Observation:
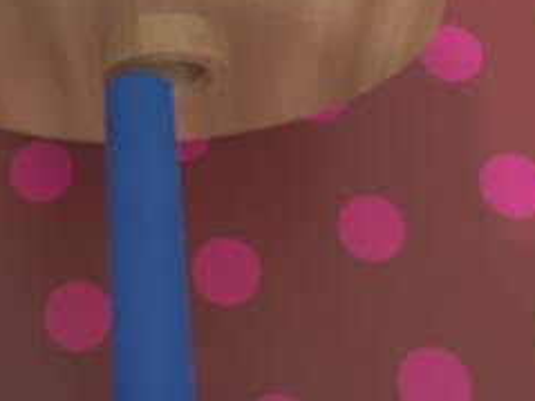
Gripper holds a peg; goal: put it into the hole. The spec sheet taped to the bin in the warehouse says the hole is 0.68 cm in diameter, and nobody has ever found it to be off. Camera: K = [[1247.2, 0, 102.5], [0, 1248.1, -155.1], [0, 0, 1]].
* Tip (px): [138, 86]
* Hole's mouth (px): [166, 80]
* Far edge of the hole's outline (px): [167, 95]
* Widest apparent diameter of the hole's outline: 75 px
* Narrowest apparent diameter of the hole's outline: 31 px
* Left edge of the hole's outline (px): [128, 81]
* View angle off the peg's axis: 62.0 deg
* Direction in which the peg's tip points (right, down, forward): [-0.03, -0.78, 0.63]
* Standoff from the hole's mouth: 1.6 mm
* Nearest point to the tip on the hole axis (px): [167, 96]
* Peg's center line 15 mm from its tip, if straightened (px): [146, 259]
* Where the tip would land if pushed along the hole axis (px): [137, 70]

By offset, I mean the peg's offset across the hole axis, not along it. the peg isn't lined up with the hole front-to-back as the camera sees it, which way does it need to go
back, away from the camera

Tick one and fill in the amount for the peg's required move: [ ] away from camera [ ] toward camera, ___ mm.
Away from camera, 2.4 mm

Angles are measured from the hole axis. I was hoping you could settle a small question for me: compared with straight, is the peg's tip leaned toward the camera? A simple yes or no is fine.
No
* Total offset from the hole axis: 3.5 mm
